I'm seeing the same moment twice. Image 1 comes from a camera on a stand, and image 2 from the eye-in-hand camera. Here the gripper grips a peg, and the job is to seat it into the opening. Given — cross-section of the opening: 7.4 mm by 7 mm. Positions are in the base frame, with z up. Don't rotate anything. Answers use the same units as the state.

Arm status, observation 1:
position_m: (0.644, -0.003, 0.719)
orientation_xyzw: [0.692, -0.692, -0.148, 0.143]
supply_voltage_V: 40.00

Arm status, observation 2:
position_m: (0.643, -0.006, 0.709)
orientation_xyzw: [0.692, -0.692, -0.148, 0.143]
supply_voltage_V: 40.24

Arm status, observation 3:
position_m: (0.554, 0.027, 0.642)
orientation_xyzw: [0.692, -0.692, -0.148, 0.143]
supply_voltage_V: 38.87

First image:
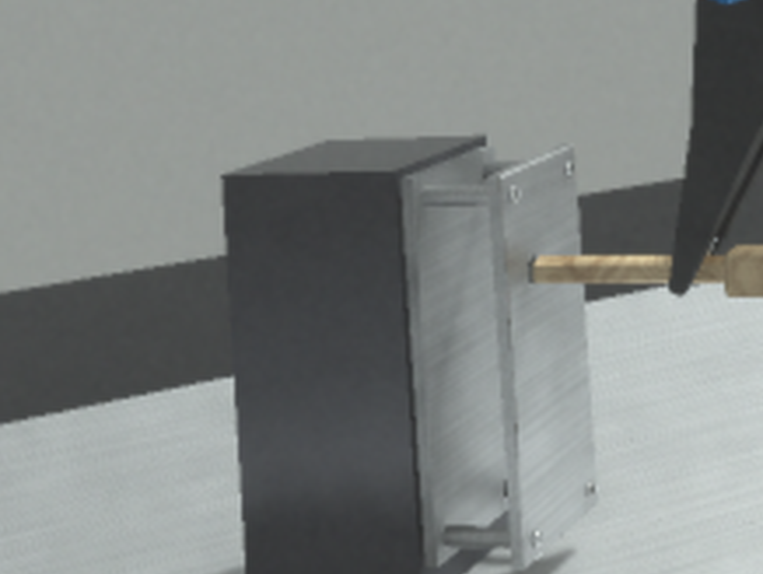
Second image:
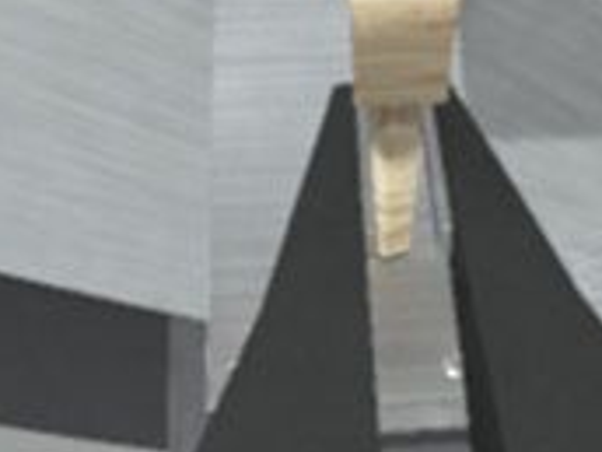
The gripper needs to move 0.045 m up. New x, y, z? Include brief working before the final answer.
Now at (0.554, 0.027, 0.642)
Move by (0.000, 0.000, 0.045)
x: 0.554 + 0.000 = 0.554
y: 0.027 + 0.000 = 0.027
z: 0.642 + 0.045 = 0.687
=> (0.554, 0.027, 0.687)
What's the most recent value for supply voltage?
38.87 V
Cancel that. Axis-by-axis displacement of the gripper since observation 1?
(-0.090, 0.030, -0.077)
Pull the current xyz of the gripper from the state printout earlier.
(0.554, 0.027, 0.642)
